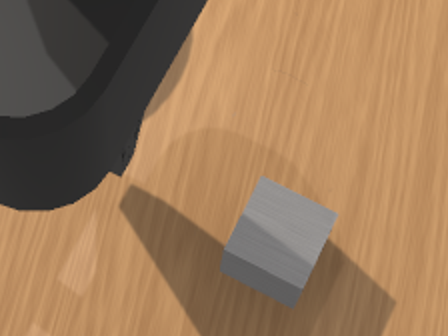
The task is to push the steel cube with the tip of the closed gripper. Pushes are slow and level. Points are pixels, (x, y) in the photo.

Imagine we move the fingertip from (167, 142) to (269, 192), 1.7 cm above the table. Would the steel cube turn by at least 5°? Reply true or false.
true
